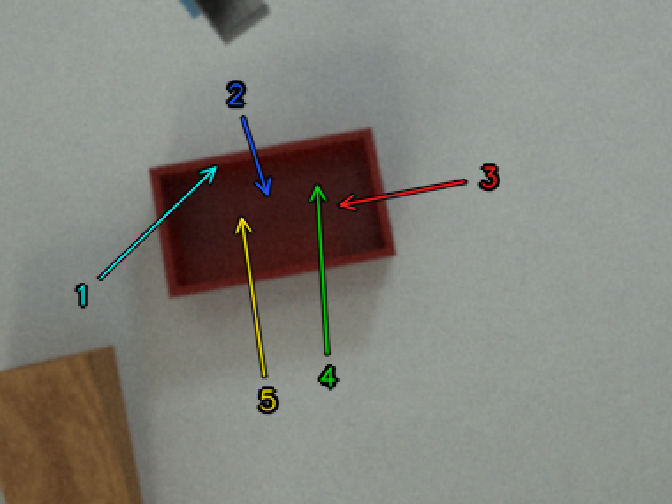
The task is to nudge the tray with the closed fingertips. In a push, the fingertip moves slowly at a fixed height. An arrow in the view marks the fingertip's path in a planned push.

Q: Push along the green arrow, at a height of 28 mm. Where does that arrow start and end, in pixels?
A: From (327, 353) to (317, 186)

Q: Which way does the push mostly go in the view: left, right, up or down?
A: up

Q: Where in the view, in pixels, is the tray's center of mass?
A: (275, 214)

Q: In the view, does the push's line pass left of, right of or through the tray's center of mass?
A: Right of it

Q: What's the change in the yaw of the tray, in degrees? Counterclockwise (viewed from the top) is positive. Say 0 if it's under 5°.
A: 38
